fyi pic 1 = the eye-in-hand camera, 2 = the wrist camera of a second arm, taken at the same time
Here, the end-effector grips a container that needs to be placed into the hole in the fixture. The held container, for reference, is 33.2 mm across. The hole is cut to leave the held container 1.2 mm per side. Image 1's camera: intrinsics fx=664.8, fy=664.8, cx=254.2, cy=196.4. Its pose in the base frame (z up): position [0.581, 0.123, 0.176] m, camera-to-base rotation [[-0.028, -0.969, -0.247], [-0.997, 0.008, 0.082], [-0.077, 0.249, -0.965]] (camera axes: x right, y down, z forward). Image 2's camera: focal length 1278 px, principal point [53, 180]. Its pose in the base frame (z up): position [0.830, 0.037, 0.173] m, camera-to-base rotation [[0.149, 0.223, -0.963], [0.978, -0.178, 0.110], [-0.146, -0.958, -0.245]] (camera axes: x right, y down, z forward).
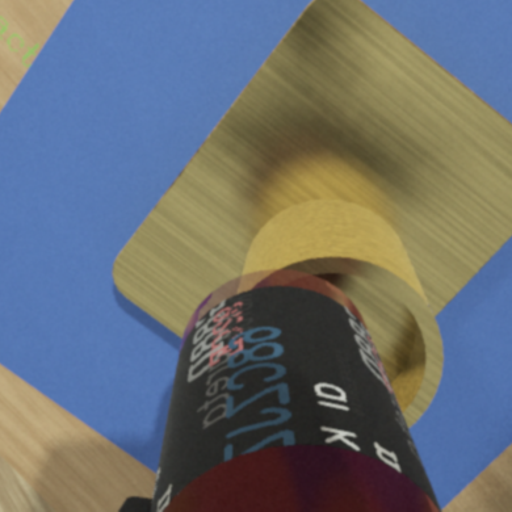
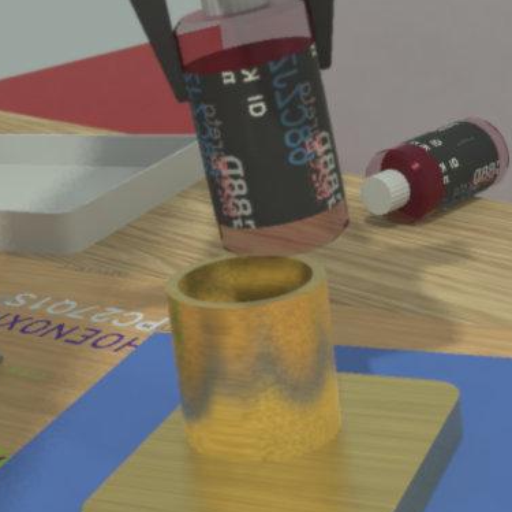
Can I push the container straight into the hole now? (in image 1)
No. Tilt the container's tail end 6° left, pivoting on its leading end. Shift the container 10.4 mm right and 6.9 mm away from the camera. Then push it straight in.
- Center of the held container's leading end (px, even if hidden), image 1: [275, 353]
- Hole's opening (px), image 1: [332, 359]
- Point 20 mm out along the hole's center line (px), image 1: [336, 418]
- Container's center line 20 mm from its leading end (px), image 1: [282, 420]
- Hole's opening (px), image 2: [244, 278]
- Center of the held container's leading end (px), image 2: [286, 238]
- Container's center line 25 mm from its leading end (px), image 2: [266, 145]
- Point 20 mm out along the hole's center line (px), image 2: [236, 205]
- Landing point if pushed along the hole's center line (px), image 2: [290, 279]
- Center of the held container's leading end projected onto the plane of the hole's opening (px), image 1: [278, 325]
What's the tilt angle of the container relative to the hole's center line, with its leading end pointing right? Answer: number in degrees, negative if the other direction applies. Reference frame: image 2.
6
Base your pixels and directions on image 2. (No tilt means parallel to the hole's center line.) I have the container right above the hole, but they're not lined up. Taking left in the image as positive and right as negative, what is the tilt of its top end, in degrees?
6°
